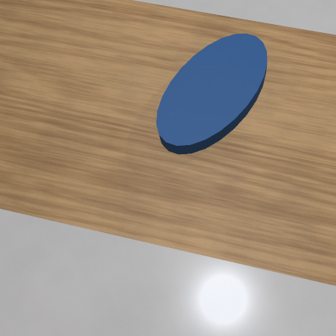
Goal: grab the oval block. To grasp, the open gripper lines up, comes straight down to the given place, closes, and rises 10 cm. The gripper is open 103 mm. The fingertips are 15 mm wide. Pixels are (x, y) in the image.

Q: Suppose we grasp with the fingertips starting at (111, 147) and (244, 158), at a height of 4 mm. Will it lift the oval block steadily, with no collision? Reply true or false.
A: false
